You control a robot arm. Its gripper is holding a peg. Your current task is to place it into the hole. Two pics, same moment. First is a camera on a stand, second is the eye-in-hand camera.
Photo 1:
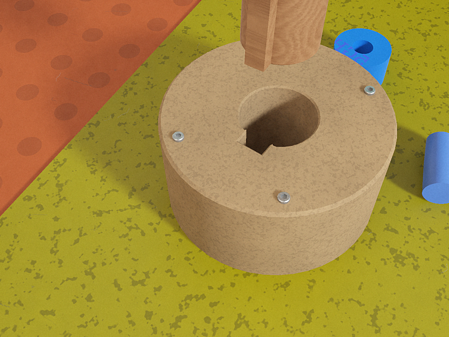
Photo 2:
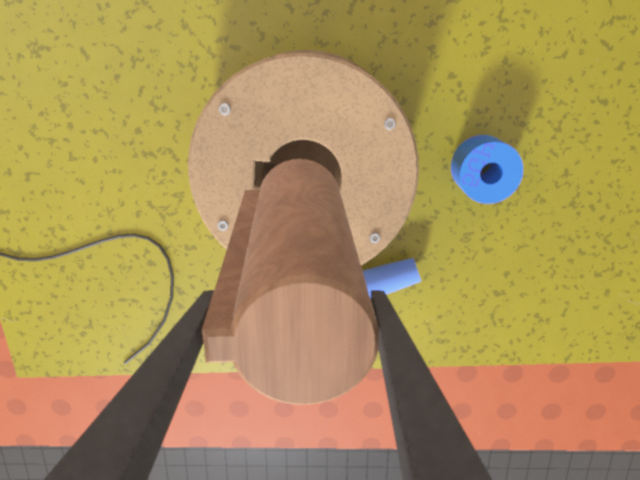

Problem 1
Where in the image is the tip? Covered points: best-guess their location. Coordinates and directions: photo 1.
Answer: (279, 40)
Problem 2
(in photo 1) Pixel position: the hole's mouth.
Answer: (278, 114)
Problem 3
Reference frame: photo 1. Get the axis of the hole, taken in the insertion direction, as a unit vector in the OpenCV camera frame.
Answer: [0.01, 0.60, 0.80]
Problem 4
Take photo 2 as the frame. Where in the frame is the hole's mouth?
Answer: (303, 178)
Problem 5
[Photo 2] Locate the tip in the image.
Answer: (299, 198)
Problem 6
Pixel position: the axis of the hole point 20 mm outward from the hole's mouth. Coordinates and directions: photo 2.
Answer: (301, 190)
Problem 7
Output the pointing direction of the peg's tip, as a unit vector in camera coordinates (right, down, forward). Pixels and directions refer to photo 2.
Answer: [-0.05, -0.38, 0.93]
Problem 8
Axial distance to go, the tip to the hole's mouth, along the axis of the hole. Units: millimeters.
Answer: 40.3 mm
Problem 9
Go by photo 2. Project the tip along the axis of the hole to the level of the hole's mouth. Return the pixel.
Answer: (303, 172)
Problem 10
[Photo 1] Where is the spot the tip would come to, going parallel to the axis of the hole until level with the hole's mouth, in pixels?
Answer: (273, 112)
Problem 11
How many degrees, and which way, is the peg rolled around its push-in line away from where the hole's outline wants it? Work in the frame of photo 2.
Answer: 4.9° counterclockwise.
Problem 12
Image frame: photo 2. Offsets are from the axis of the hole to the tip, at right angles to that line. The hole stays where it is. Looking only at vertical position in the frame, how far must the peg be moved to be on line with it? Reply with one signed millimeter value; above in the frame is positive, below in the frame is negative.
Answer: -2.6 mm
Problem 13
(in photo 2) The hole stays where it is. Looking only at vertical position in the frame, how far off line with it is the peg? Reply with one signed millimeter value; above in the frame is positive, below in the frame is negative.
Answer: +2.6 mm
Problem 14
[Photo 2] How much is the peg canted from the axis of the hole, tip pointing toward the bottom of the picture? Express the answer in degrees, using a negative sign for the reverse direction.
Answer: -0.5
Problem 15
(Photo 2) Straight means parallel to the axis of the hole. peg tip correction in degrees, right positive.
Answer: 3.2
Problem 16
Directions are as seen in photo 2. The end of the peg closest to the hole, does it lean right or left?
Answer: It leans left.
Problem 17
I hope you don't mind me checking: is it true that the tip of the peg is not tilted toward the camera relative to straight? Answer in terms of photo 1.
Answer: No
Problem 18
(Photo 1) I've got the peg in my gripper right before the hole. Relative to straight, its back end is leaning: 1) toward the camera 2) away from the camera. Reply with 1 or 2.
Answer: 2
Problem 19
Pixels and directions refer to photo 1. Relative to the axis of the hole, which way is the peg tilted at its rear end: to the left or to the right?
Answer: right
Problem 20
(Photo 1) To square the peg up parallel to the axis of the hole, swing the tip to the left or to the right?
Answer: right
